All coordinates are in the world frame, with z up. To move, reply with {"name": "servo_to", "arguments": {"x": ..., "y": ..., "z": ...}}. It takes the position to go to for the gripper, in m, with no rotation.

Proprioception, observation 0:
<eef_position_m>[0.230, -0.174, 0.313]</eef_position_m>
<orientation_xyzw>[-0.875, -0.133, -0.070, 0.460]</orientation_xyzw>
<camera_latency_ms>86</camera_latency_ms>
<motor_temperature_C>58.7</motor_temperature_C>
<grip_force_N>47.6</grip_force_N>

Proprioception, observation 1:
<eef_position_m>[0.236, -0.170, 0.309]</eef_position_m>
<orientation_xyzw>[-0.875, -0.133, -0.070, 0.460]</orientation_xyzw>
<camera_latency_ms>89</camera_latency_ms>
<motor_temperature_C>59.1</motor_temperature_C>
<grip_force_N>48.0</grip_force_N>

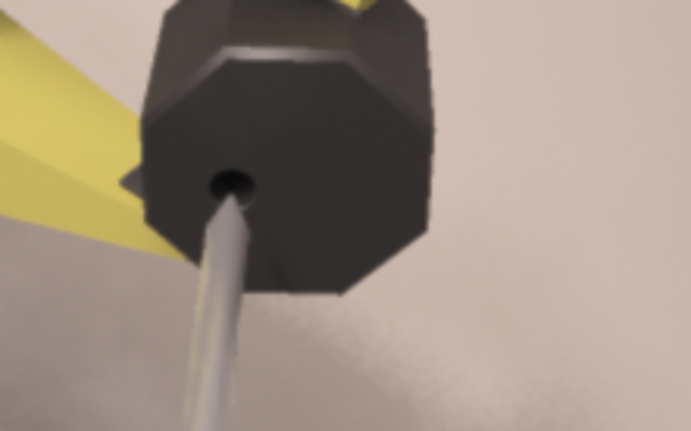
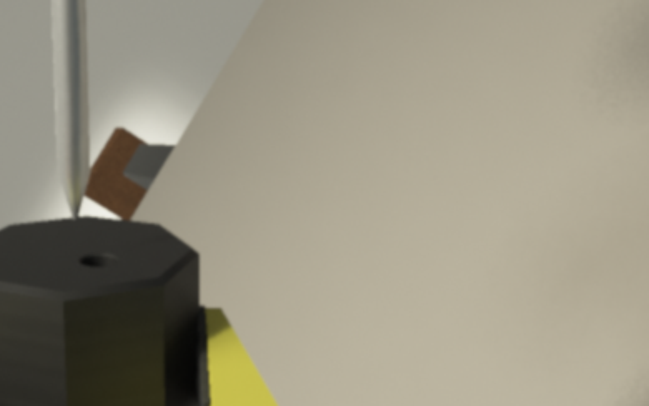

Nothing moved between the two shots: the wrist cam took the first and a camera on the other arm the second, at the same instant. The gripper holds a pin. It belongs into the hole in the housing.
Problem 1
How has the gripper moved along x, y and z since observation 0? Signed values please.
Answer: [0.006, 0.004, -0.004]

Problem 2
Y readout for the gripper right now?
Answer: -0.170 m
